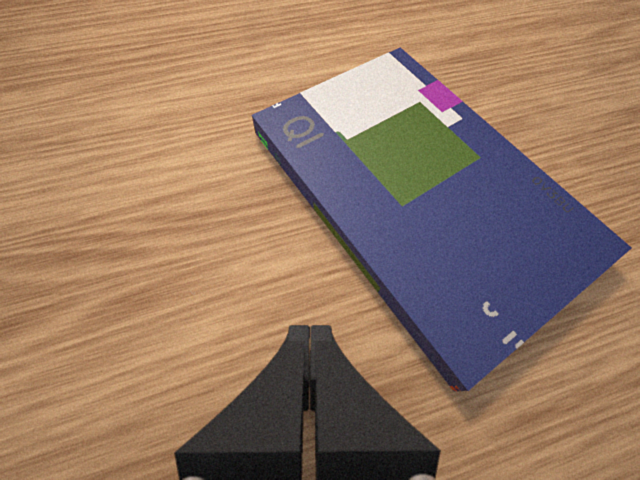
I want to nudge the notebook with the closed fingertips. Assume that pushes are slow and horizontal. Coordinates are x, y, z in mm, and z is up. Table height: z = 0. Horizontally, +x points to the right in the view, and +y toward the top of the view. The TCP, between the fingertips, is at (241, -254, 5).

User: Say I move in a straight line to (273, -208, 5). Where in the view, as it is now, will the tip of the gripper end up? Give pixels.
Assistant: (393, 218)

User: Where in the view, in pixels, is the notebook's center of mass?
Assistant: (421, 184)

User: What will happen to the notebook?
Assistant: It slides along with almost no turn.

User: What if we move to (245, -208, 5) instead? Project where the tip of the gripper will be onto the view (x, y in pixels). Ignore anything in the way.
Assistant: (320, 216)
